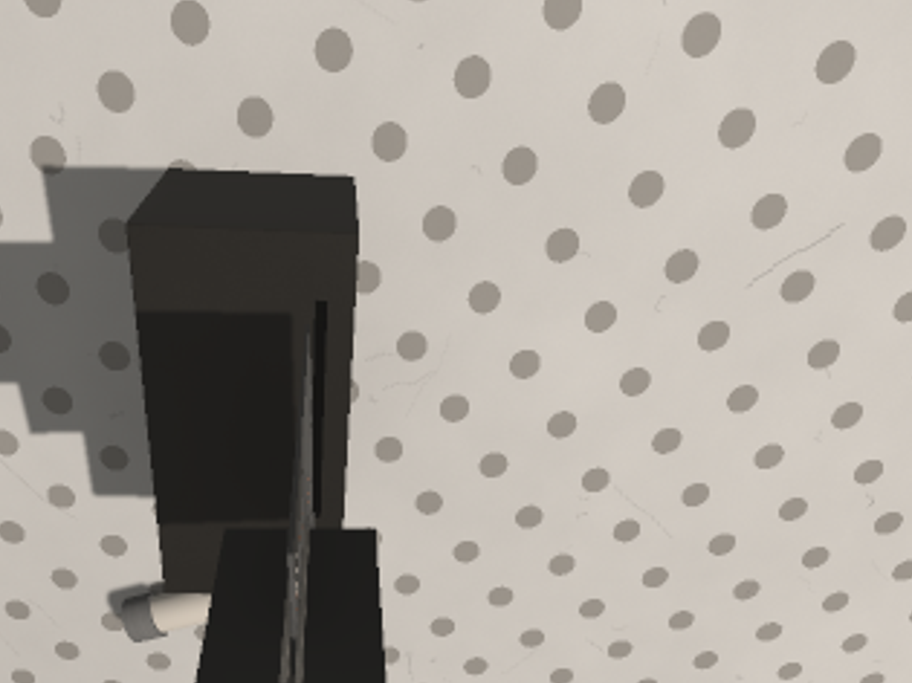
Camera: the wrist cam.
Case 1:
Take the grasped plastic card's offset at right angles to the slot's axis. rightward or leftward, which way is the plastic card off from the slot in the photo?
leftward
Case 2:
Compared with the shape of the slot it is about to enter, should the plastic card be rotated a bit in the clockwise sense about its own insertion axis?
Yes
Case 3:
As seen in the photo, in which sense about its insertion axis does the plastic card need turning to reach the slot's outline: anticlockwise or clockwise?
clockwise
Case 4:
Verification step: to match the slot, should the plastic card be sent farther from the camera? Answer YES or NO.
NO
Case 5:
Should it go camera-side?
Yes.
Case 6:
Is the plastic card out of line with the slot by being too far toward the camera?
No
